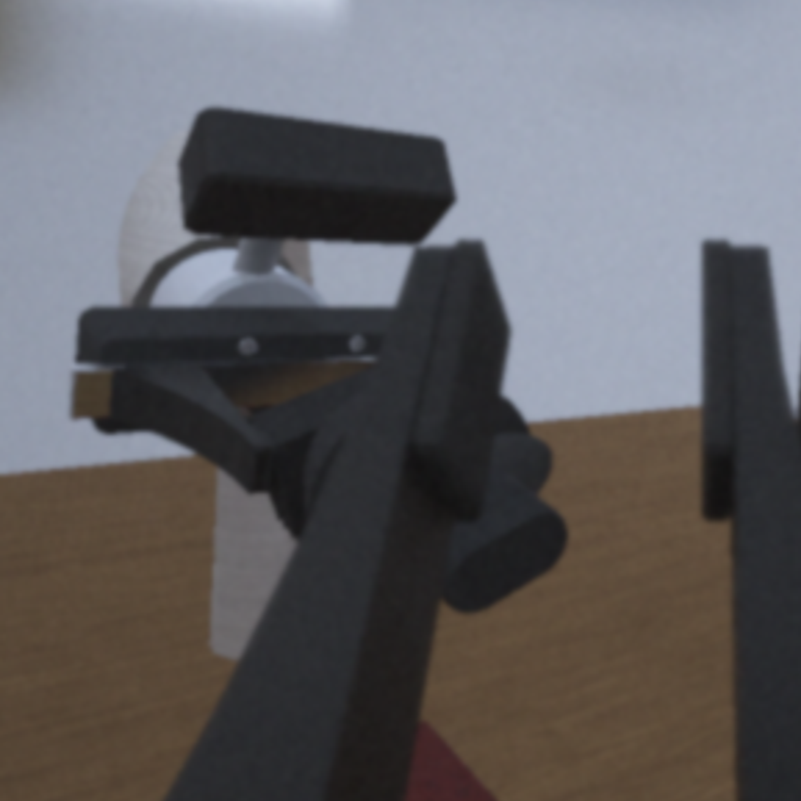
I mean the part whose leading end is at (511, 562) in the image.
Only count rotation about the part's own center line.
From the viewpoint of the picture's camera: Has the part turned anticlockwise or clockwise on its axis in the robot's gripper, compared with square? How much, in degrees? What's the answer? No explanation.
Anticlockwise, 20.8°
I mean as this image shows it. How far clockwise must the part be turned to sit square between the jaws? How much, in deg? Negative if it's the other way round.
20.8
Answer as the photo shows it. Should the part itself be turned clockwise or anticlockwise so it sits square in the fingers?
Clockwise
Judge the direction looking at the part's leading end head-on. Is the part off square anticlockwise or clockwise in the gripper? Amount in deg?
Anticlockwise, 20.8°
